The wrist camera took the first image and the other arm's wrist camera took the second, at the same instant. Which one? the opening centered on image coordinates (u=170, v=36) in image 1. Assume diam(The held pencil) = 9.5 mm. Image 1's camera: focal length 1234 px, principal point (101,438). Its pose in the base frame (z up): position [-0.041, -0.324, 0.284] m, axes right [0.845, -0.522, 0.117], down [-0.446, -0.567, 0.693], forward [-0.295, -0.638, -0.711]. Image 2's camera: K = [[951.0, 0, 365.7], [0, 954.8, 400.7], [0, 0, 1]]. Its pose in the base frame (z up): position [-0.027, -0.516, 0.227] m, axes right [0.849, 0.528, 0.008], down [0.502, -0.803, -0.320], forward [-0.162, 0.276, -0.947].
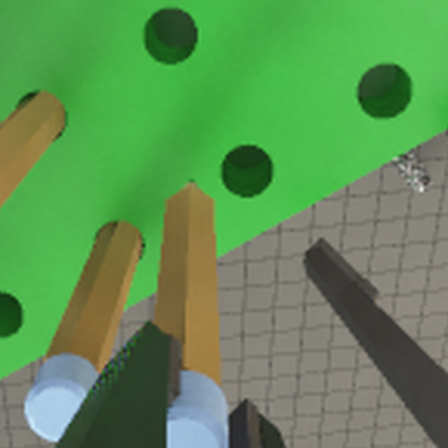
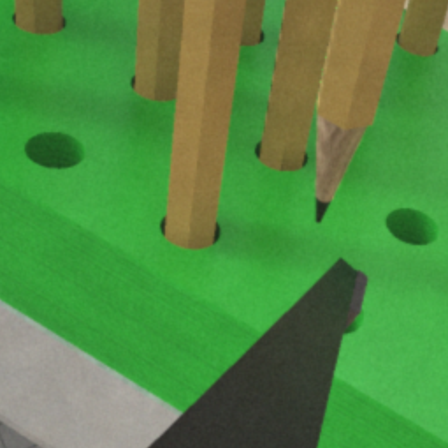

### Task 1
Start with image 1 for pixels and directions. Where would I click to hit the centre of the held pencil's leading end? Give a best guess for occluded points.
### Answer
(191,182)

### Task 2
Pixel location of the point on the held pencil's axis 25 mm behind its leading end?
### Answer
(189,217)

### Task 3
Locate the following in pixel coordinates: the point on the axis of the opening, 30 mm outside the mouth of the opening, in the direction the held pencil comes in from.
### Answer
(160,54)

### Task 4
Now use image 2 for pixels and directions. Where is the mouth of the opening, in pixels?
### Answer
(412,226)

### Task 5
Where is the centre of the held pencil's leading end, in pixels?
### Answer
(318,221)

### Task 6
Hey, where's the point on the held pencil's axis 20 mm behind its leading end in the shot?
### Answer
(341,122)

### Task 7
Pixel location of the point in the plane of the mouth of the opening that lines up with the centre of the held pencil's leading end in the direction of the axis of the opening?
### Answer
(306,269)

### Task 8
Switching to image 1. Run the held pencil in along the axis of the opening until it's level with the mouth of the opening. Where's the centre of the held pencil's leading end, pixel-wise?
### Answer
(193,170)

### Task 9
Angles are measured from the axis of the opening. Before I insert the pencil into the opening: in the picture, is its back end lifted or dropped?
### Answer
Dropped

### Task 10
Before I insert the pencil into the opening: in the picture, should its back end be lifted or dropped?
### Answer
Lifted

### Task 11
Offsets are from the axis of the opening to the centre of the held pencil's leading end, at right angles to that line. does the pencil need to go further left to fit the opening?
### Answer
yes

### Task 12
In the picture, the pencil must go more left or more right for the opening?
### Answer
More left

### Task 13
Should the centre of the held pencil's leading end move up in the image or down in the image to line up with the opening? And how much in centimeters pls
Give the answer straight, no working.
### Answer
2.51 cm up

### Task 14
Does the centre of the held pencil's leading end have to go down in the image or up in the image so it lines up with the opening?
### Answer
Up
